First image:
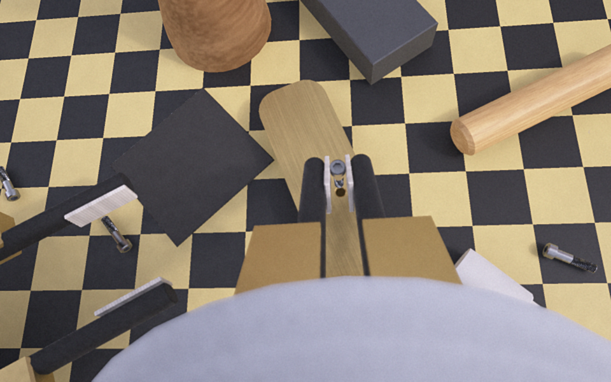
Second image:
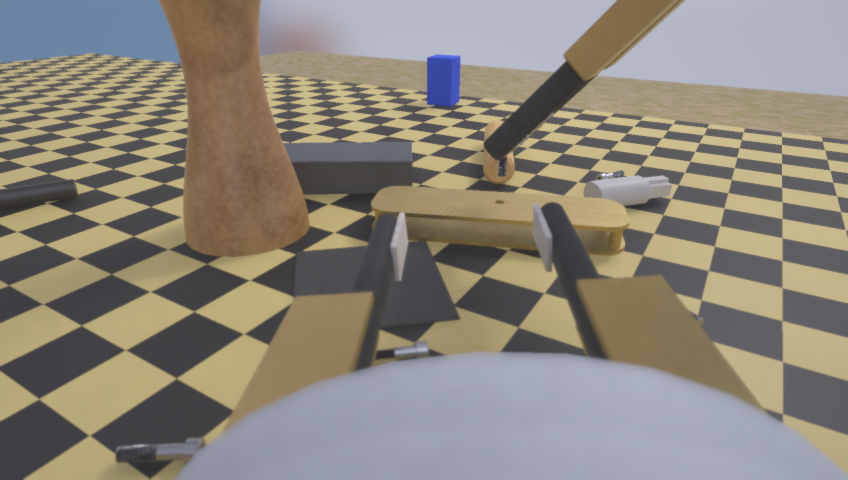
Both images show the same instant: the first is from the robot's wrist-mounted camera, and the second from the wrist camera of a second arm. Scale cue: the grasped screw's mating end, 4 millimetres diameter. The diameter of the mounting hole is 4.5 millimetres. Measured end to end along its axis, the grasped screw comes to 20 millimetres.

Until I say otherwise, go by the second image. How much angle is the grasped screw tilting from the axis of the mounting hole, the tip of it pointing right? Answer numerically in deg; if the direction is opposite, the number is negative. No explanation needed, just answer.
1
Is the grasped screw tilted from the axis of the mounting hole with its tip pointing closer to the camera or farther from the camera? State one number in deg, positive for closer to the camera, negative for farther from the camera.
0
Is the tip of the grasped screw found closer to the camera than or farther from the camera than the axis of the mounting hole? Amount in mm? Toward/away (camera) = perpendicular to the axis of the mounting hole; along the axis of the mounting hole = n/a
0 mm
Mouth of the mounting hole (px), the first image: (340, 191)
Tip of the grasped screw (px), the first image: (339, 183)
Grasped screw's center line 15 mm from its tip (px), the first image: (337, 171)
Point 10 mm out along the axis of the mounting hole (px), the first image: (340, 184)
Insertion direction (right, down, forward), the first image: [0.10, 0.29, 0.95]
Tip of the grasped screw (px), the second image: (501, 175)
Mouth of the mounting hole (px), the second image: (499, 201)
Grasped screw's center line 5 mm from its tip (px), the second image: (502, 165)
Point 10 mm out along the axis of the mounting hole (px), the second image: (500, 181)
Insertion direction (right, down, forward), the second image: [0.00, 0.89, 0.45]
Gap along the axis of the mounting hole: 13 mm
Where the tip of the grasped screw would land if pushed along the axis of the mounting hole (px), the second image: (500, 202)
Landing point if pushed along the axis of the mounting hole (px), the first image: (339, 192)
